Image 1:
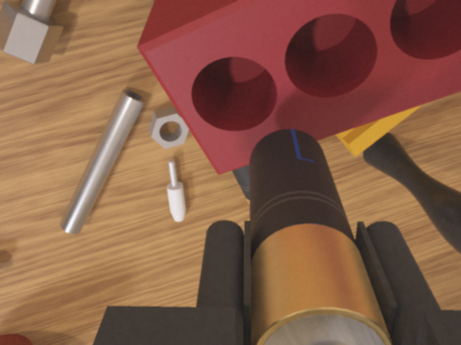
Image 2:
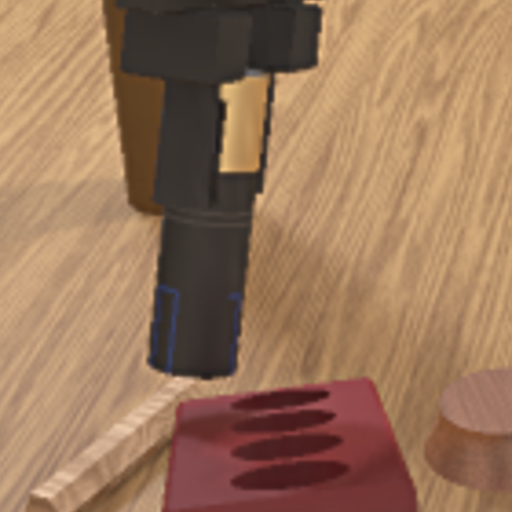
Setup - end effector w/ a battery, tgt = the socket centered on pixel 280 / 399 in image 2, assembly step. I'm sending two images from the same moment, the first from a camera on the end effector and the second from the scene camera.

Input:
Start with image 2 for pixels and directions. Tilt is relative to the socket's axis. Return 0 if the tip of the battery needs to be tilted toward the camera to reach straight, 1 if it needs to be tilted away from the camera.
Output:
0
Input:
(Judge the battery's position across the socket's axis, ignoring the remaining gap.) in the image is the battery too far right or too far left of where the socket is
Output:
too far left
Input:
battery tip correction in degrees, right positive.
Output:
13
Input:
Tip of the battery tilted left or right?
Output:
Left
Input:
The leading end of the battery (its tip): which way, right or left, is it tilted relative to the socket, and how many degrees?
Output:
Left, 13°
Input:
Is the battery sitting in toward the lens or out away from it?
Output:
in
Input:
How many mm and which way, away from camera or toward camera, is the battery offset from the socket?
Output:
7 mm toward the camera.
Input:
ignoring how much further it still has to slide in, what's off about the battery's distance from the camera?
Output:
it's too close
